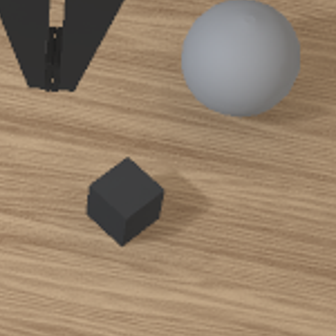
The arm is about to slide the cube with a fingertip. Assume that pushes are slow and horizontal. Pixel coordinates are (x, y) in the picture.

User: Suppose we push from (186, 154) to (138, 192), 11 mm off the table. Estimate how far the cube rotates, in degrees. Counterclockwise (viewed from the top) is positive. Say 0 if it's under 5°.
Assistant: 0
